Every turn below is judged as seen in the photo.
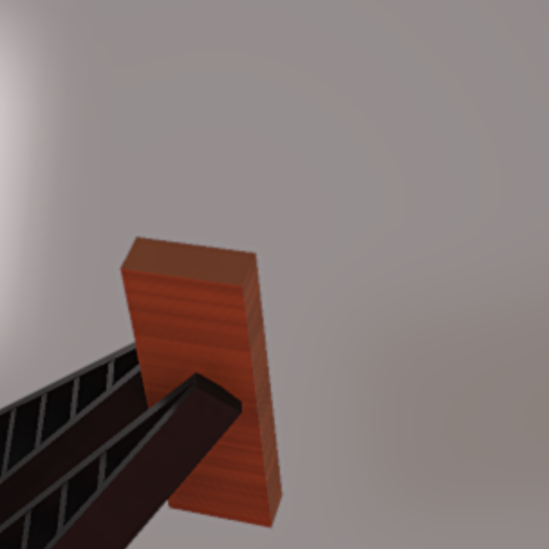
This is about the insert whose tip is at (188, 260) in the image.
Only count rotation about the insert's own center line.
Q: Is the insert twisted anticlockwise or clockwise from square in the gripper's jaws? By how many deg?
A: Clockwise, 17°
